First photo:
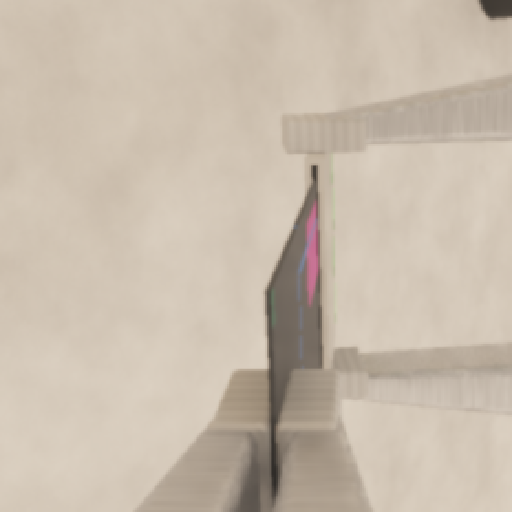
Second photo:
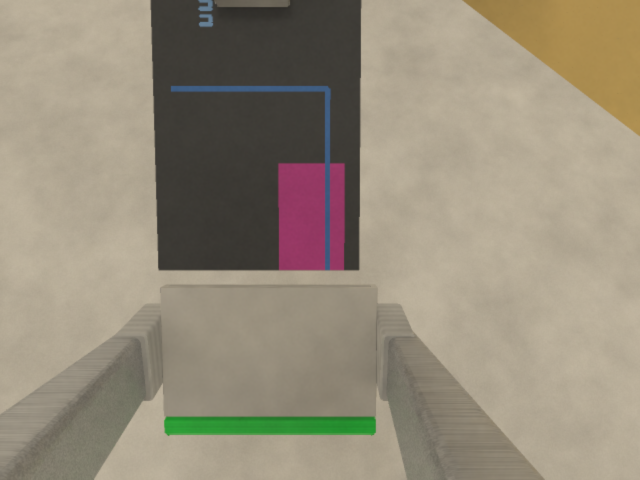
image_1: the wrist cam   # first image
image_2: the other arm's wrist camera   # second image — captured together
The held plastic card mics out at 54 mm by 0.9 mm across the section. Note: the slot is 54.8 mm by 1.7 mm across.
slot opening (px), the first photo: (317, 276)
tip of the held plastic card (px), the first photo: (316, 292)
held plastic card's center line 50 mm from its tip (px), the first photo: (298, 375)
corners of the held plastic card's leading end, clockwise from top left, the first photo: (312, 187), (316, 187), (321, 391), (317, 391)
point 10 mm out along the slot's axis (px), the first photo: (314, 288)
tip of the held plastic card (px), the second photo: (259, 270)
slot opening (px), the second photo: (269, 286)
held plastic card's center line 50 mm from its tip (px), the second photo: (257, 80)
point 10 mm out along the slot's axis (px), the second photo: (269, 249)
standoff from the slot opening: 0.004 m
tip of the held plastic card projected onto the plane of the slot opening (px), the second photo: (259, 286)
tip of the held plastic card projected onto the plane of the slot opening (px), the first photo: (317, 287)
